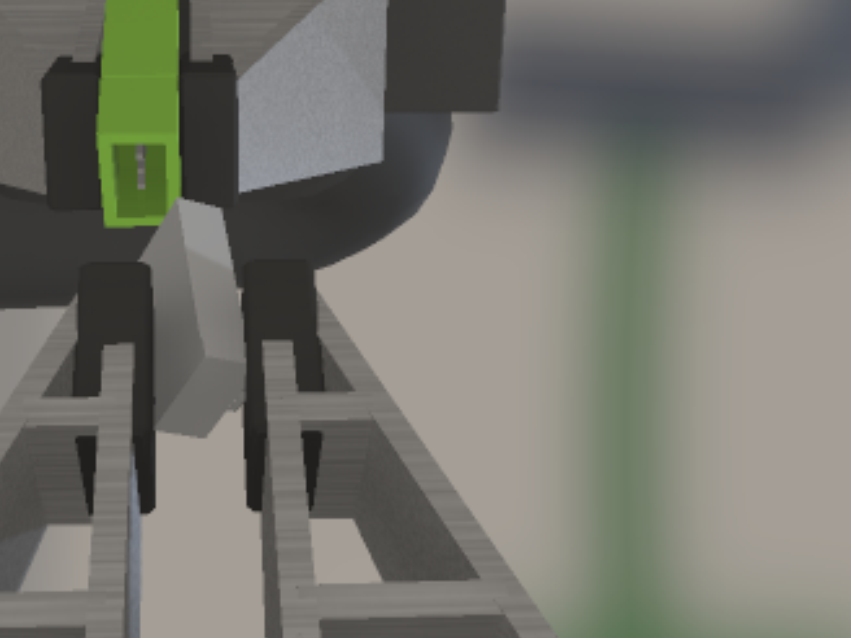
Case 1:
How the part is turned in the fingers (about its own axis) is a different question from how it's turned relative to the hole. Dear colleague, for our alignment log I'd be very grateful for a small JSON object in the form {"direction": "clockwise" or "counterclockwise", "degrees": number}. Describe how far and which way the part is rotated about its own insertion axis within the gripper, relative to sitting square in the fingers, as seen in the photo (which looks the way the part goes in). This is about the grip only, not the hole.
{"direction": "clockwise", "degrees": 26}
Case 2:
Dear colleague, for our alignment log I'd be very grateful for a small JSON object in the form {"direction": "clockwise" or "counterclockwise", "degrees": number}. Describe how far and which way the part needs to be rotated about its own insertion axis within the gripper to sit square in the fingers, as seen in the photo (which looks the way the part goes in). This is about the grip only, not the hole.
{"direction": "counterclockwise", "degrees": 26}
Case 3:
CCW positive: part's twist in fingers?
-26°
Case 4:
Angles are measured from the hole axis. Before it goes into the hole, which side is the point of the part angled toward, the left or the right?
It's angled toward the left.
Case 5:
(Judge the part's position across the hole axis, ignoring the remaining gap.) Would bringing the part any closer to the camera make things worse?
Yes
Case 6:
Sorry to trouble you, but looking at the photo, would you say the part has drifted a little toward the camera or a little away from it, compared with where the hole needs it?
toward
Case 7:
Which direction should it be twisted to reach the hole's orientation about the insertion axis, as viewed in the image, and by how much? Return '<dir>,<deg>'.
counterclockwise,26
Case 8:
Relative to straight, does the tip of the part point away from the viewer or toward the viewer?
toward
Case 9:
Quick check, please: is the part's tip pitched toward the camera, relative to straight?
Yes
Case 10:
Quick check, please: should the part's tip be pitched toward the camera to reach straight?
No
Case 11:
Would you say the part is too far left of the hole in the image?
No
